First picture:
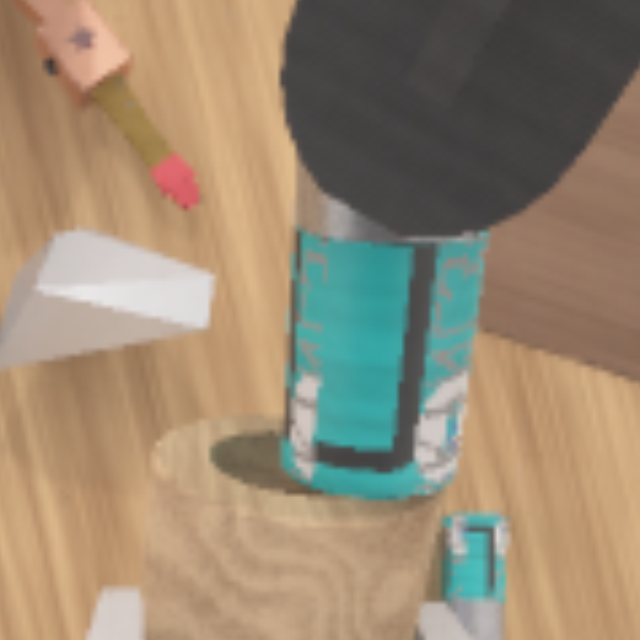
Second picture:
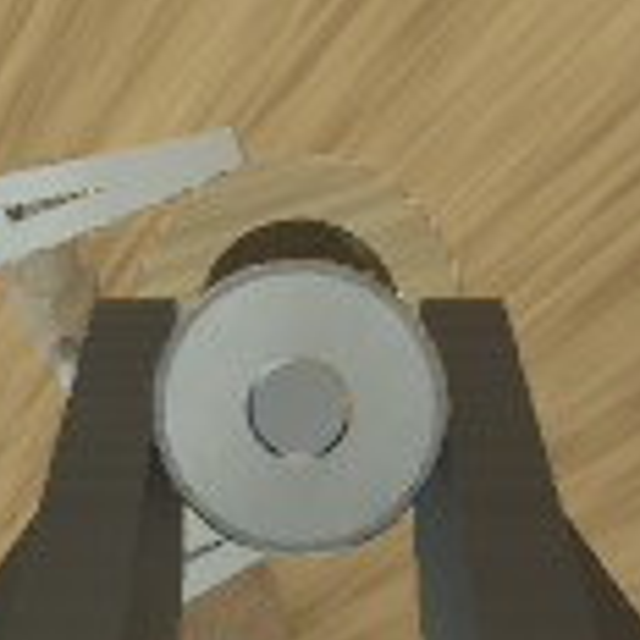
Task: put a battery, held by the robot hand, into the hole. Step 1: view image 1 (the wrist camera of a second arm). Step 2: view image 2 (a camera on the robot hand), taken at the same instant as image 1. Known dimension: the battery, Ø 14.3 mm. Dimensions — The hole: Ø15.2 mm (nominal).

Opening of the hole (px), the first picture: (297, 462)
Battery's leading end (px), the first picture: (367, 466)
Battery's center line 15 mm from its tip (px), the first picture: (384, 285)
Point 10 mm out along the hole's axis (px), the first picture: (314, 345)
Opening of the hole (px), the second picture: (299, 322)
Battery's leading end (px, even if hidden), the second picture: (299, 402)
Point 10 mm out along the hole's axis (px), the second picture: (307, 327)
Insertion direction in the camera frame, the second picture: [-0.04, -0.06, 1.00]
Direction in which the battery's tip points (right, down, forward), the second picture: [0.01, 0.01, 1.00]
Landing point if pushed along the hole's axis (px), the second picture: (298, 402)
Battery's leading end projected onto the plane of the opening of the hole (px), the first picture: (366, 474)
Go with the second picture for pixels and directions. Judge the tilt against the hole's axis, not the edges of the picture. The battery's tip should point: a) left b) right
a
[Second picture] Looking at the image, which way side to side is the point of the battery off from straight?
Right
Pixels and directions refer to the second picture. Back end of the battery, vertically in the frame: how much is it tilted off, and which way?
4°, up
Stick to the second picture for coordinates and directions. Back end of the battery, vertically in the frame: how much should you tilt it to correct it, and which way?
4°, down
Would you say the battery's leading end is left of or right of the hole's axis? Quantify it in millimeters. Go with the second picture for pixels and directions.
0.0 mm
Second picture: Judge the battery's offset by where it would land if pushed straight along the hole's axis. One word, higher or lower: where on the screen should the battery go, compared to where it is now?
higher
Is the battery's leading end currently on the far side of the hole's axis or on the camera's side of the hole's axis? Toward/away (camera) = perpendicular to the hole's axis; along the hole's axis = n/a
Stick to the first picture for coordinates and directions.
Camera's side
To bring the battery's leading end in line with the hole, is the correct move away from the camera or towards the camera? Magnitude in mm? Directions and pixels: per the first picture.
Away, 0.8 mm
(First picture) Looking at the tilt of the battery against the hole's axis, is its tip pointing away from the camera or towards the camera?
Away
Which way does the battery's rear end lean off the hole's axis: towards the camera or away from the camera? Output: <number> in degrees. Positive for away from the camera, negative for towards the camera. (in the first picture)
-3
